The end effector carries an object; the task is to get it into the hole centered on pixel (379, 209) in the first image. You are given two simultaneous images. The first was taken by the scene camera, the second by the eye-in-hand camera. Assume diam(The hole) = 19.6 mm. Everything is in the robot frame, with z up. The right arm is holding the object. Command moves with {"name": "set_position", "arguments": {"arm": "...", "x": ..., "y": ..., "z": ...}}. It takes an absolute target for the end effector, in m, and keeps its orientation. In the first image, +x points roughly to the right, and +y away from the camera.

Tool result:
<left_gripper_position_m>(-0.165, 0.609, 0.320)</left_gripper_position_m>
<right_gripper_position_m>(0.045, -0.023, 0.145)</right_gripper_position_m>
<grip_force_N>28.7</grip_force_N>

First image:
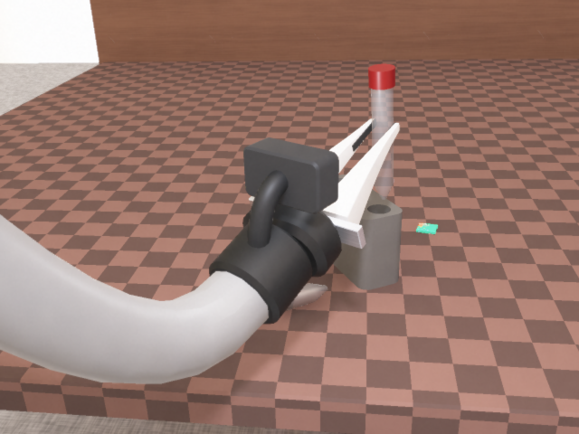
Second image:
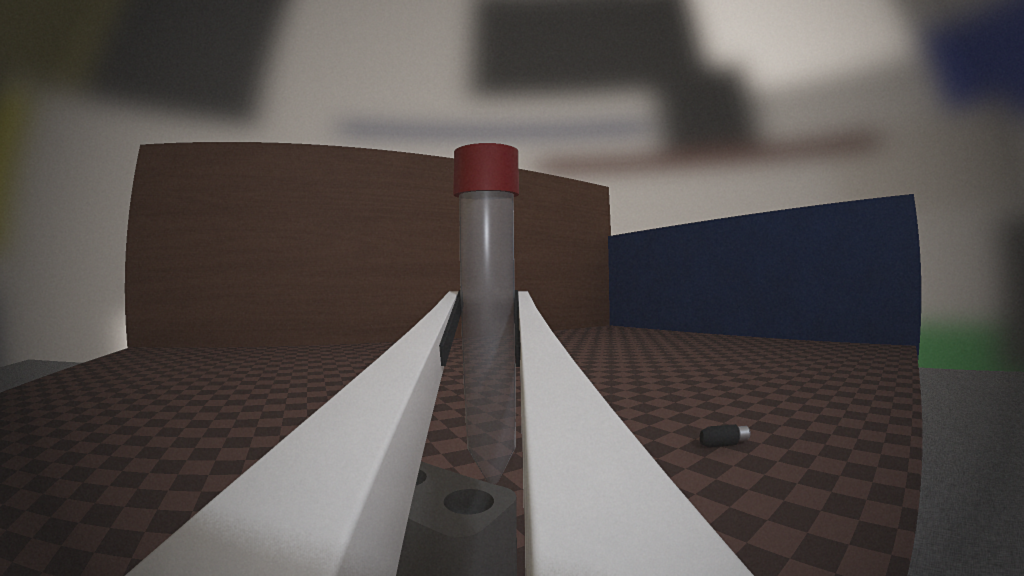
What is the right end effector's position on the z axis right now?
0.145

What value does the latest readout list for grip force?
28.7 N
